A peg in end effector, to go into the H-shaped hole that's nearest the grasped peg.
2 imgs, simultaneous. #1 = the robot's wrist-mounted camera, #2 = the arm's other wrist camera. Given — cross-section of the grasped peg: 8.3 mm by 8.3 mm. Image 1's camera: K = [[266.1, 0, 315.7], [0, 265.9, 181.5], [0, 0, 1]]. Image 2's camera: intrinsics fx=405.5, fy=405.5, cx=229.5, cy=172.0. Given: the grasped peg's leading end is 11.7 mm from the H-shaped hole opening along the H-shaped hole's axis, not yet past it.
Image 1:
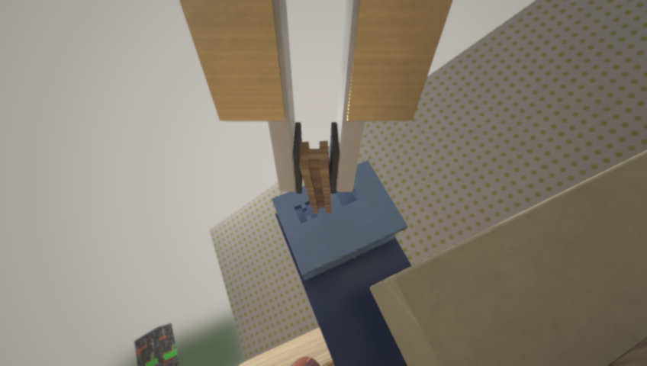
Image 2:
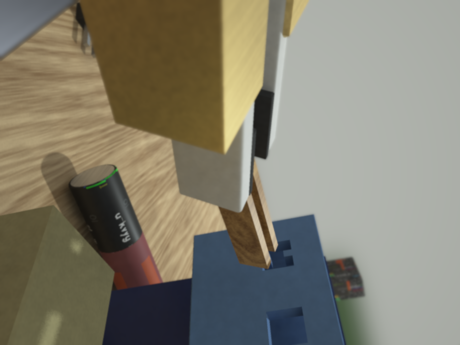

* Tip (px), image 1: (322, 204)
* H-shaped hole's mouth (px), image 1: (306, 211)
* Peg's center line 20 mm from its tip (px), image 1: (319, 188)
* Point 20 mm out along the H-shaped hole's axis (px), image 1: (304, 196)
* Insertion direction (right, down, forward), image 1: [0.00, 0.43, 0.90]
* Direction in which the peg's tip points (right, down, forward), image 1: [0.07, 0.39, 0.92]
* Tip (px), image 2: (258, 254)
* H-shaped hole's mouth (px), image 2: (276, 254)
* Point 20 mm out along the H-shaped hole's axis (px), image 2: (264, 213)
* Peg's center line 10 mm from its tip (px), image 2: (251, 229)
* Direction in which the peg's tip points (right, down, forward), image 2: [0.25, 0.75, 0.61]
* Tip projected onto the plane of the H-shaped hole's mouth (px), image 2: (266, 276)
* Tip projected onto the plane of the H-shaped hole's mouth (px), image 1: (321, 212)
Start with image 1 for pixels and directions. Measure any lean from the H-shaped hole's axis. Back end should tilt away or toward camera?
away
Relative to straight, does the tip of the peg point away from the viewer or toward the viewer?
away
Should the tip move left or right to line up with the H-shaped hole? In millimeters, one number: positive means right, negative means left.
-7.8
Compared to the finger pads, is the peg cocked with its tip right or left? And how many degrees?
4° right
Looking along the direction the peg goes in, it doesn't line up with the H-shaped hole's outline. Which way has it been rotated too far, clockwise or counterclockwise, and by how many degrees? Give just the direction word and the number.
clockwise 24
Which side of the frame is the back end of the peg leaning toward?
Left
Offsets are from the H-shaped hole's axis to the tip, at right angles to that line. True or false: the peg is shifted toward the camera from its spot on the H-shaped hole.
True
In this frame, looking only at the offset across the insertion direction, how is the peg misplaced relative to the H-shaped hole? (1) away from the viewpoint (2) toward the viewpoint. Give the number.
2
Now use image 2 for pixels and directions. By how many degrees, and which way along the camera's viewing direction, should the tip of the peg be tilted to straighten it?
4° away from the camera
